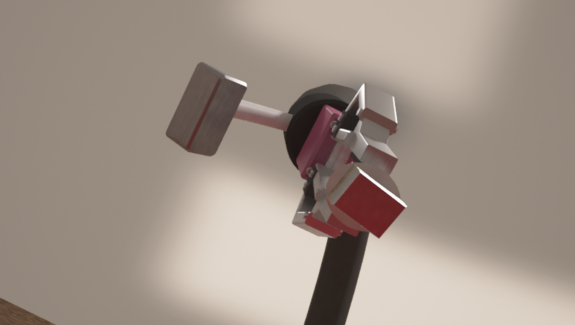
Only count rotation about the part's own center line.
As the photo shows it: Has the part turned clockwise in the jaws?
yes
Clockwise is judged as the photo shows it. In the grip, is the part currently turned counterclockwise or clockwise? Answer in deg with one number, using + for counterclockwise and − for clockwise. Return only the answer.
-12
